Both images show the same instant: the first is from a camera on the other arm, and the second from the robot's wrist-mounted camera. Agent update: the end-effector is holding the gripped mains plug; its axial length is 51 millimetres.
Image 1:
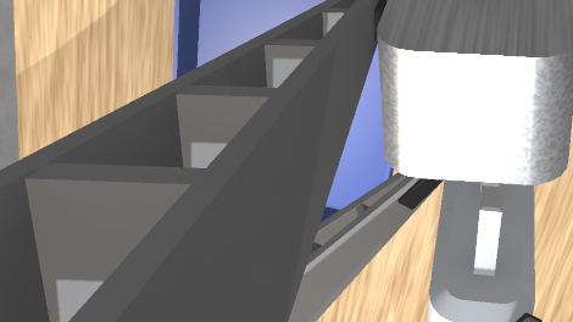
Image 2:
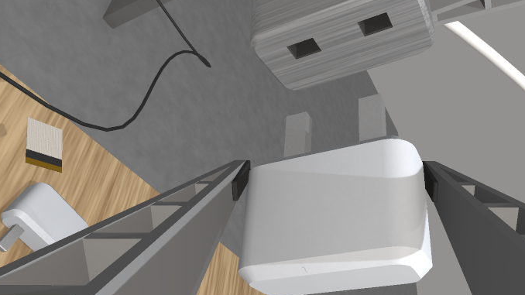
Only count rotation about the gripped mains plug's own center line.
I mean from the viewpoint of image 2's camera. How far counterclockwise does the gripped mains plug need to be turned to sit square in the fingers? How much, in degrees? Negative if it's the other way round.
-22.1
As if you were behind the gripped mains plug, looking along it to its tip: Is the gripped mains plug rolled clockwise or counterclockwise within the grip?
counterclockwise
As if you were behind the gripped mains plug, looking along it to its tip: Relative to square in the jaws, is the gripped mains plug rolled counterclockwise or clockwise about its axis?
counterclockwise
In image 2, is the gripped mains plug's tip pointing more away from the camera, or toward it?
away
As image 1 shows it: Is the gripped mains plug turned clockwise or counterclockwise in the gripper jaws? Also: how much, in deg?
clockwise, 22.1°
